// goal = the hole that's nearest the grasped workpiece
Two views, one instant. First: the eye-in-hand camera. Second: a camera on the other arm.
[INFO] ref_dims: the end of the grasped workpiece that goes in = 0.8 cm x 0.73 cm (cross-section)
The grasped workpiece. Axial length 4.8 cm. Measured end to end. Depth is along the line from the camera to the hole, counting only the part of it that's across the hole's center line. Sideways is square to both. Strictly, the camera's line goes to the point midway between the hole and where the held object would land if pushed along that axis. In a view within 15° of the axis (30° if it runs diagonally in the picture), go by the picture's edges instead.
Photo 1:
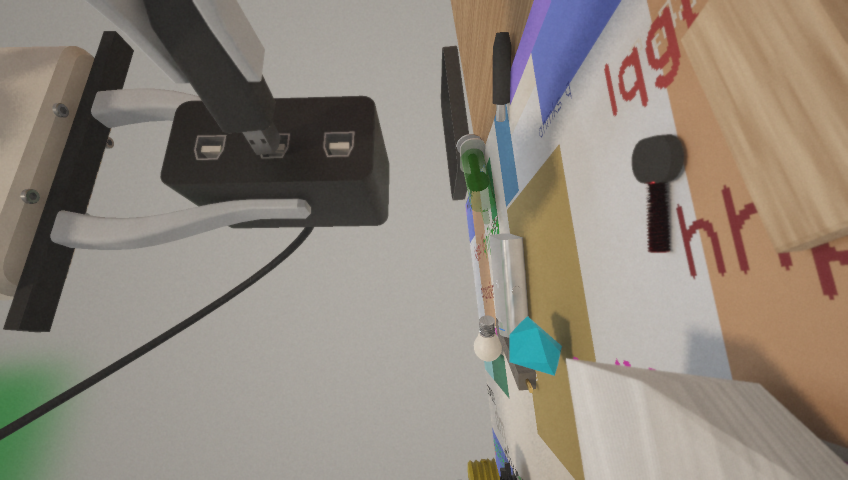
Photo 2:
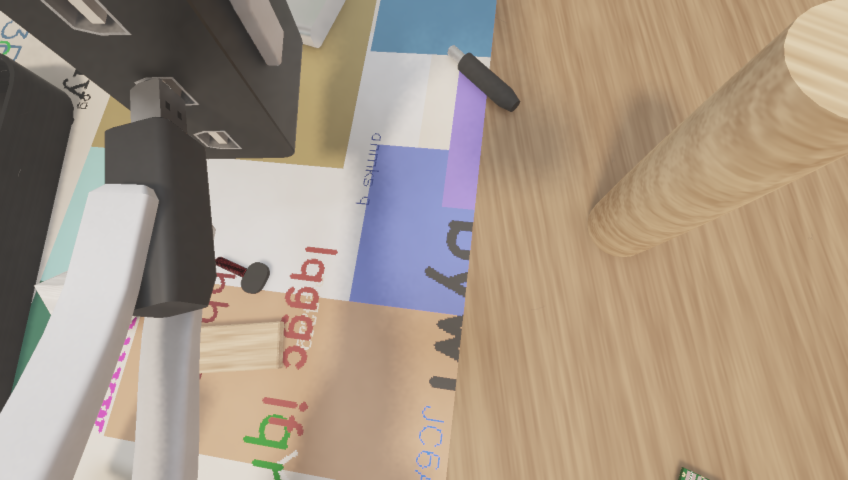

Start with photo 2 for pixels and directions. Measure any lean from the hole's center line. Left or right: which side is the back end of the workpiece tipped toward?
Right
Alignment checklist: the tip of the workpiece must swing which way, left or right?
right
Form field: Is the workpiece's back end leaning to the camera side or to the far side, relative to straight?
The back end leans 8.9° to the camera side.
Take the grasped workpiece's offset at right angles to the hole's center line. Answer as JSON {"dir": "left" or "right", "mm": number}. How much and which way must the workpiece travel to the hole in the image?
{"dir": "right", "mm": 1.7}
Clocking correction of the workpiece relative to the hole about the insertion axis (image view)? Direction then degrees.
CW 4.4 deg
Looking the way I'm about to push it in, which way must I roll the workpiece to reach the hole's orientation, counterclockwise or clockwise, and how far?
Clockwise, 4.4°.
